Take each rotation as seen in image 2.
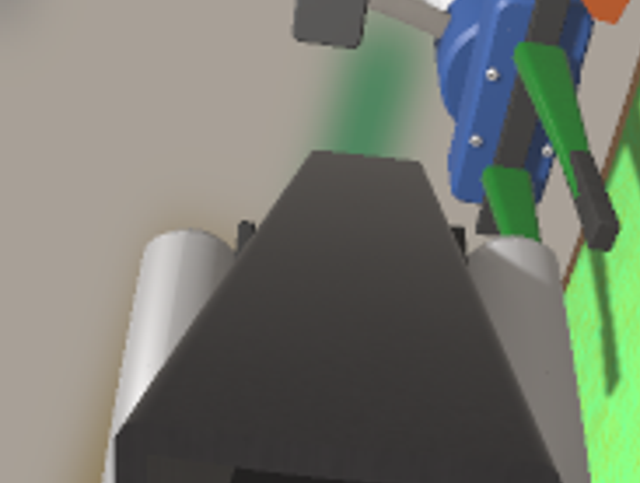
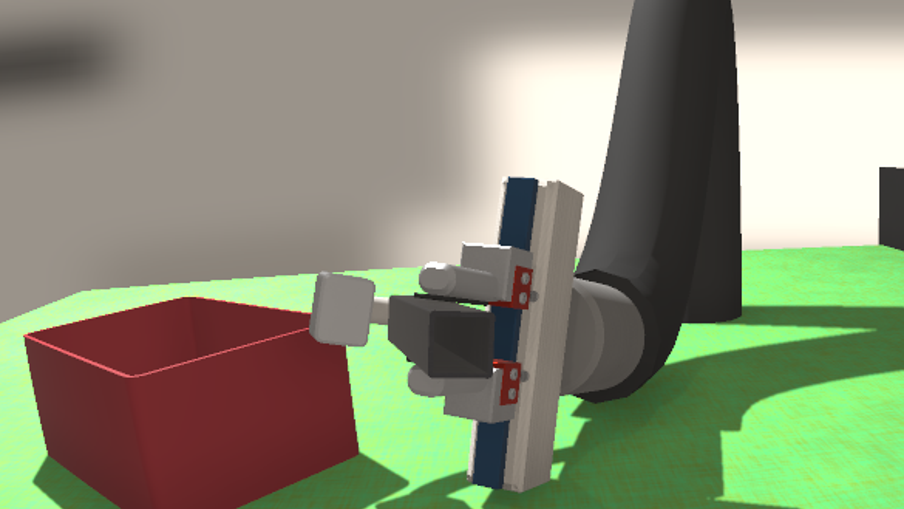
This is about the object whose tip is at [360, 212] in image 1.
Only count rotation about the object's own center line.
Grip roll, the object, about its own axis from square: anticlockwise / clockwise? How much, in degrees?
anticlockwise, 5°
